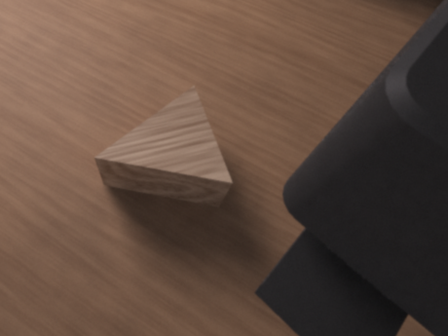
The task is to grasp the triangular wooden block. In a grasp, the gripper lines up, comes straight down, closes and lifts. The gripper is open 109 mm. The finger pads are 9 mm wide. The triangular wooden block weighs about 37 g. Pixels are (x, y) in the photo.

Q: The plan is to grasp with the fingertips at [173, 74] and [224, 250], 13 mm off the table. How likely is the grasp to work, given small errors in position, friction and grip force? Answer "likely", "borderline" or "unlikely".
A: likely
